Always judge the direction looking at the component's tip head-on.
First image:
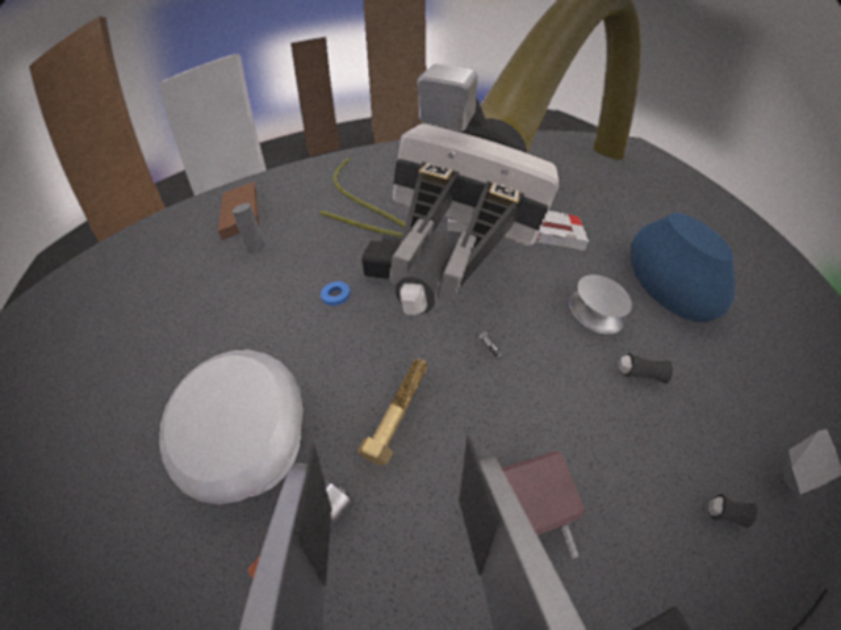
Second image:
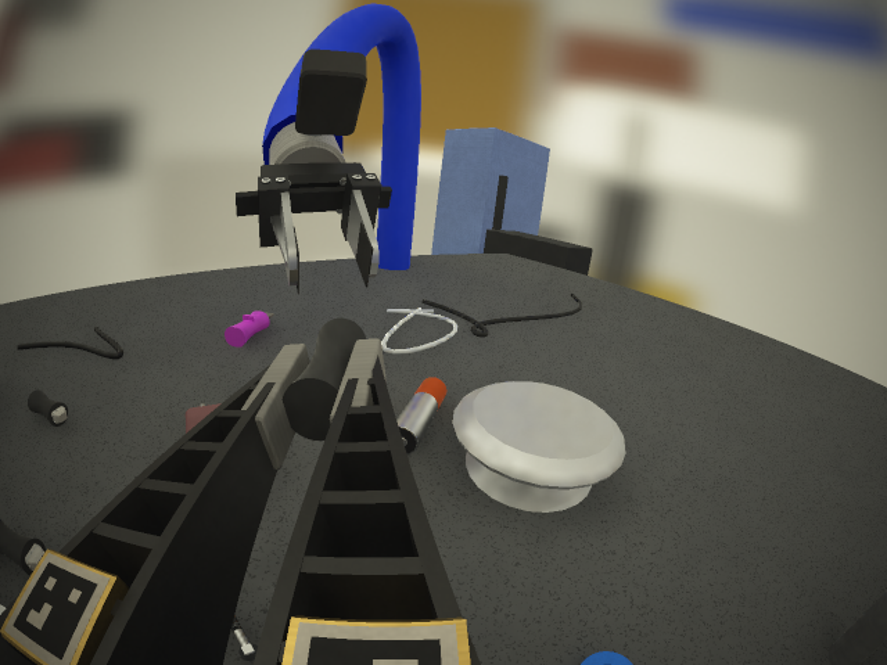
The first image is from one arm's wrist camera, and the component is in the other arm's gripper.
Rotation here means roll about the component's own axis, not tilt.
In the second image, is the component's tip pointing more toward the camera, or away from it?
Away
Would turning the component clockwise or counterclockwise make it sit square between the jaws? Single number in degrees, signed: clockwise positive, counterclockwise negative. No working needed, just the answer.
18.7
